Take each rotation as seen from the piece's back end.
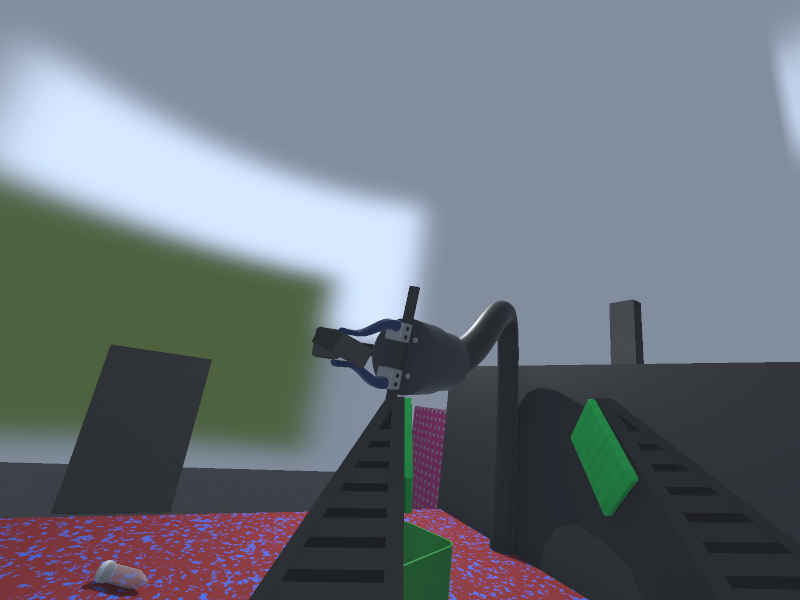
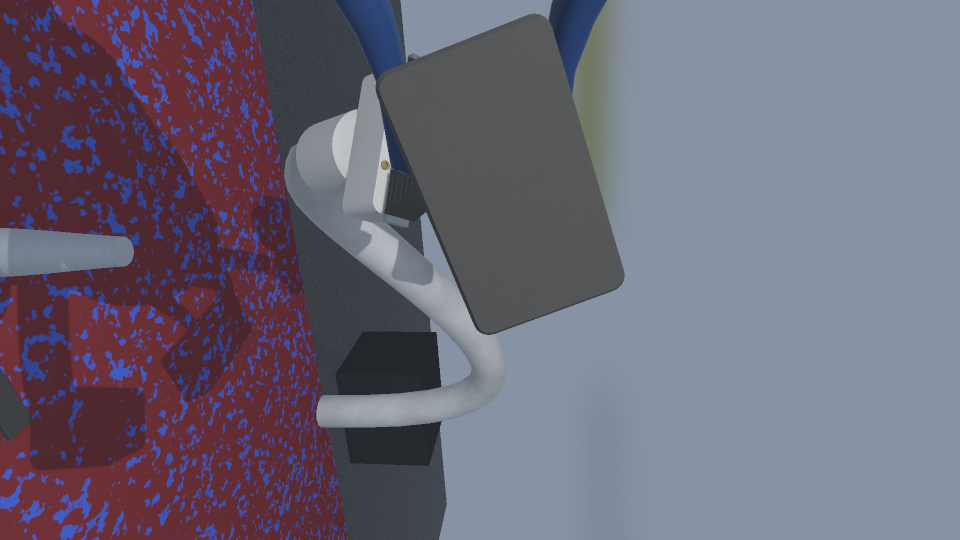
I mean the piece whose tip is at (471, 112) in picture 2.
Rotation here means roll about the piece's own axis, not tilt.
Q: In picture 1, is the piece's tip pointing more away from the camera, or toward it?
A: toward
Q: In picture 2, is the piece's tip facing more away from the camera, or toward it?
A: away
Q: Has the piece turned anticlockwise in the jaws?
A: yes
